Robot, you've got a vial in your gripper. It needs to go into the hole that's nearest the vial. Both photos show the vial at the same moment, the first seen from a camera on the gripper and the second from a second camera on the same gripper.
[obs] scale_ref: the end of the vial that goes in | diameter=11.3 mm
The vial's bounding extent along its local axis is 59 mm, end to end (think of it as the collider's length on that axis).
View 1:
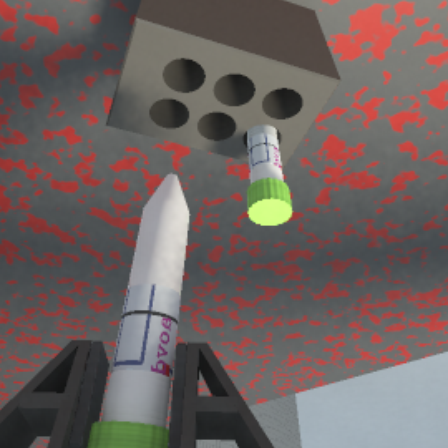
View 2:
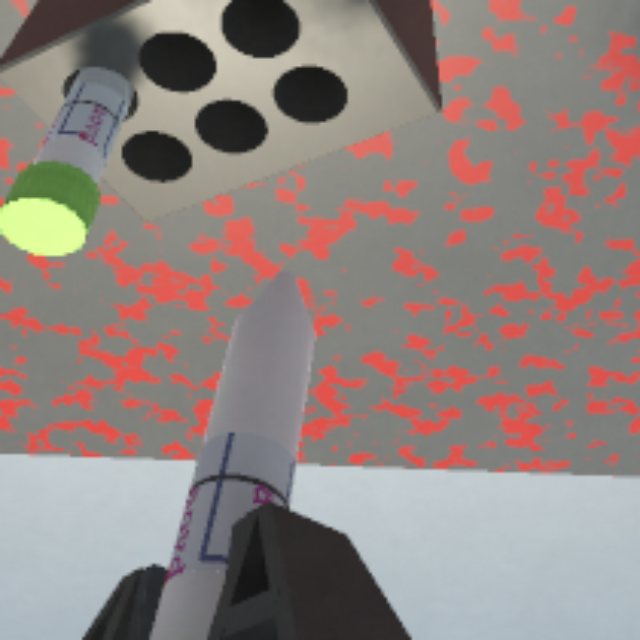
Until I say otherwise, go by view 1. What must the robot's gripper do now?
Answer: Tilt the vial's rear end 7° toward the camera, pivoting on its tip. Then guide it straight in.
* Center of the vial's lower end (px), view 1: (172,176)
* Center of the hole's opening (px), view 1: (184,76)
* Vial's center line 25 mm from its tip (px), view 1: (156,276)
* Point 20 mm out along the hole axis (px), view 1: (179,115)
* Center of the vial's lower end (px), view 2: (286,277)
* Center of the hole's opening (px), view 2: (310,95)
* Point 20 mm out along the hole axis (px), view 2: (302,169)
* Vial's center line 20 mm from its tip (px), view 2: (261,396)
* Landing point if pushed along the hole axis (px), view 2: (307,92)
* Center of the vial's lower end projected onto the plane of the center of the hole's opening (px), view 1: (184,78)
